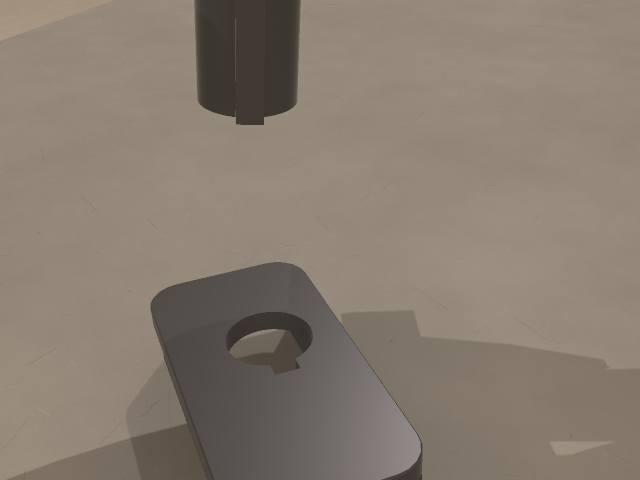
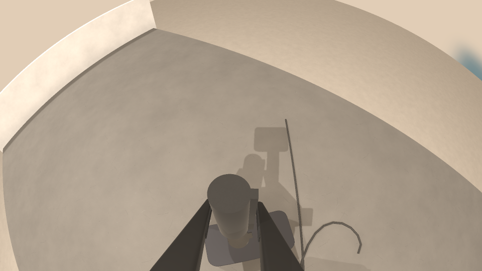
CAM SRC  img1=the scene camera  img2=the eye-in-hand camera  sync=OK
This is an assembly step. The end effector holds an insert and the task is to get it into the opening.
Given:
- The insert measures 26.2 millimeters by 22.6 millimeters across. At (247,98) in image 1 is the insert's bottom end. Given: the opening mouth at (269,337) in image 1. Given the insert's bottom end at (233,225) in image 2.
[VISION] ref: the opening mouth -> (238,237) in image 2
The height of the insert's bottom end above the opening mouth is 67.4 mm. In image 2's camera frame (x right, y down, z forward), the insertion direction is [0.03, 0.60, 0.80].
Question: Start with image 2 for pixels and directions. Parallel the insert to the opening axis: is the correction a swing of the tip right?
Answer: yes
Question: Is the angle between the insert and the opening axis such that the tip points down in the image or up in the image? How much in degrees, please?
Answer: down, 5 degrees
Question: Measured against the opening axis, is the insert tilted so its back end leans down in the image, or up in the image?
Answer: up
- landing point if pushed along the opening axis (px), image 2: (237,237)
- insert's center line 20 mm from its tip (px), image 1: (247,9)
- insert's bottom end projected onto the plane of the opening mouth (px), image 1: (268,336)
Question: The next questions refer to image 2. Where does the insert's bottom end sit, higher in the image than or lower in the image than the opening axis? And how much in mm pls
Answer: lower, 0.1 mm
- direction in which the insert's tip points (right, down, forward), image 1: [-0.05, 0.85, 0.52]
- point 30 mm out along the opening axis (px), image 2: (236,233)
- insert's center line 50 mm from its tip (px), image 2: (229,198)
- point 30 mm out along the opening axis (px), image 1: (260,241)
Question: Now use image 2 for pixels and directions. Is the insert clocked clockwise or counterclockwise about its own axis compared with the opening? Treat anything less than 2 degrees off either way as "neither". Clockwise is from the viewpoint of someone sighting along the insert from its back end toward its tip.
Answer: clockwise
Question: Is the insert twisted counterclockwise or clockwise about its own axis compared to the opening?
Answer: clockwise
